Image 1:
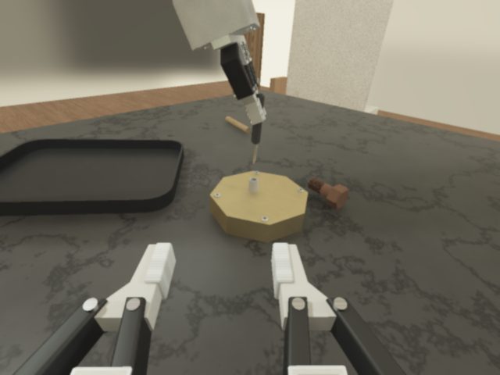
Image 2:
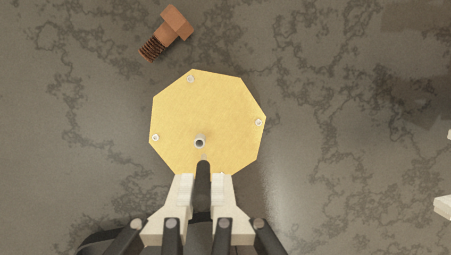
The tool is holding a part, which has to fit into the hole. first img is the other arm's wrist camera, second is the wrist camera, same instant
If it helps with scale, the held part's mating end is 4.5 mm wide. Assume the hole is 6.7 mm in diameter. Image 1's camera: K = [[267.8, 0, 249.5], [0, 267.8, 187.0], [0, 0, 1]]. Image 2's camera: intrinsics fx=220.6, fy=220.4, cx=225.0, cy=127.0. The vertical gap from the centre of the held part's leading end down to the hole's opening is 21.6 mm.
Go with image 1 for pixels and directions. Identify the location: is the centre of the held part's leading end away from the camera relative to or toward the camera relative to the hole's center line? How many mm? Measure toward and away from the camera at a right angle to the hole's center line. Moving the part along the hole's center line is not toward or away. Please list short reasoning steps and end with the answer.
Image 1: tip at (253, 163), hole at (253, 179)
Image 2: tip at (204, 153), hole at (199, 143)
Let g be the gap along the axis, d the offset away from image 1's camera, and s the offset to the right in image 1
s ≈ -1.2 mm
In image 1 it looks 16.3 mm out along the axis: 0.88 g + 0.48 d = 16.3
In image 2 it looks 5.5 mm across the axis (right is positive): -0.95 d - 0.31 s = 5.5
Solving: g = 21.5 mm, d = -5.4 mm
Answer: 5.4 mm toward

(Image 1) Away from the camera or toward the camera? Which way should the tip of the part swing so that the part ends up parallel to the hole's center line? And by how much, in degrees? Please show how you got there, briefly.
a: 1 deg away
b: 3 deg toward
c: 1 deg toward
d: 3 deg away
If it were straight, the part would be seen about 65° from end-on
It's seen about 62° from end-on
Its tail end leans 65 - 62 = 3° toward the camera, so its tip points away from the camera
Answer: b
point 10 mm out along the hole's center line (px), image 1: (254, 171)
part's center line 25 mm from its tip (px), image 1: (255, 141)
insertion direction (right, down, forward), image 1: [-0.05, 0.86, 0.51]
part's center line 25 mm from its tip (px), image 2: (203, 165)
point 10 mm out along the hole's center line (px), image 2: (198, 147)
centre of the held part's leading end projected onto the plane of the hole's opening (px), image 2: (205, 144)
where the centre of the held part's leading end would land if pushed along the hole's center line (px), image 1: (252, 181)

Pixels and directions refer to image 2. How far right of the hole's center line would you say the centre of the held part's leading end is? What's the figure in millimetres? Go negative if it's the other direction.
5.5

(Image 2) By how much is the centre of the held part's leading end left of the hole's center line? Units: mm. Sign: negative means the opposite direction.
-5.5

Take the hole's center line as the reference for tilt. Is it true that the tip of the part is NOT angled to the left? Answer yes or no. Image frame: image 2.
no

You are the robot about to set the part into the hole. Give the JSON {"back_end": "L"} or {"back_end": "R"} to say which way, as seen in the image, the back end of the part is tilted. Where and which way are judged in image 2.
{"back_end": "R"}
